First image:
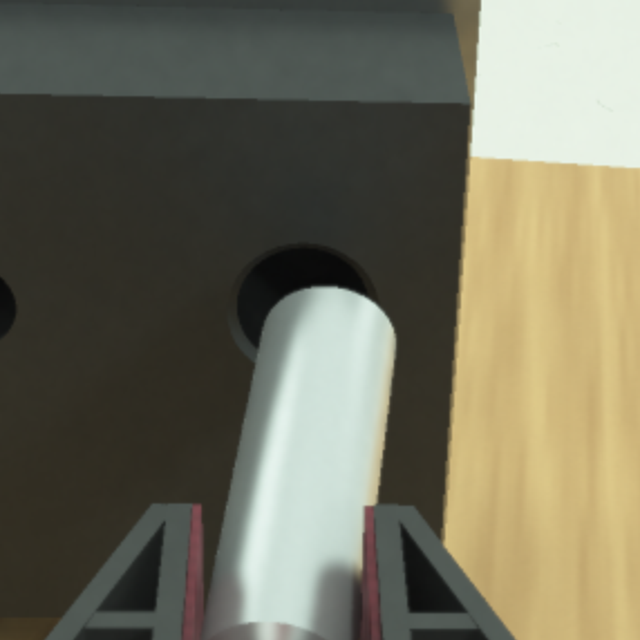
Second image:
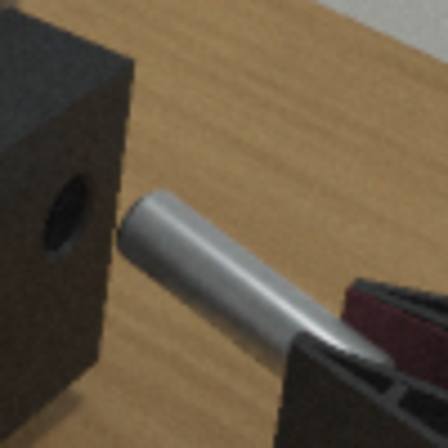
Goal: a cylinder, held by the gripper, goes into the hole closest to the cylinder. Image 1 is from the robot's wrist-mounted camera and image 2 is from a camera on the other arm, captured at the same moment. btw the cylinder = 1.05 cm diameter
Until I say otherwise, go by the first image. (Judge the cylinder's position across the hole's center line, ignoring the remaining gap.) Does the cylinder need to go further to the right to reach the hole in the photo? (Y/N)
N

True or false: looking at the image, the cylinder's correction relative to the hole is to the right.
False

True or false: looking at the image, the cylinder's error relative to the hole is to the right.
True

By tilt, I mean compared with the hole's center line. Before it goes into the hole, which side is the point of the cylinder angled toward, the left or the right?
It's angled toward the right.

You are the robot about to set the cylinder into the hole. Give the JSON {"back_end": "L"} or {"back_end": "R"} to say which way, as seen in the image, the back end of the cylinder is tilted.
{"back_end": "L"}

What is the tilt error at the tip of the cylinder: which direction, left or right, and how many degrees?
Right, 7°

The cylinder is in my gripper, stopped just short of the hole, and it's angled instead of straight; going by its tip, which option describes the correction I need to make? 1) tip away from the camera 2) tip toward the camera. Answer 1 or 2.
1

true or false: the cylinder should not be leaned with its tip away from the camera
false

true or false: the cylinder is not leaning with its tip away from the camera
true

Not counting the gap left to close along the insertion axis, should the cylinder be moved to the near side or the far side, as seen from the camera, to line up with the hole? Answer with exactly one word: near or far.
far

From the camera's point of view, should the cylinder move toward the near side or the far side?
Toward the far side.

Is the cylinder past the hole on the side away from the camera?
No
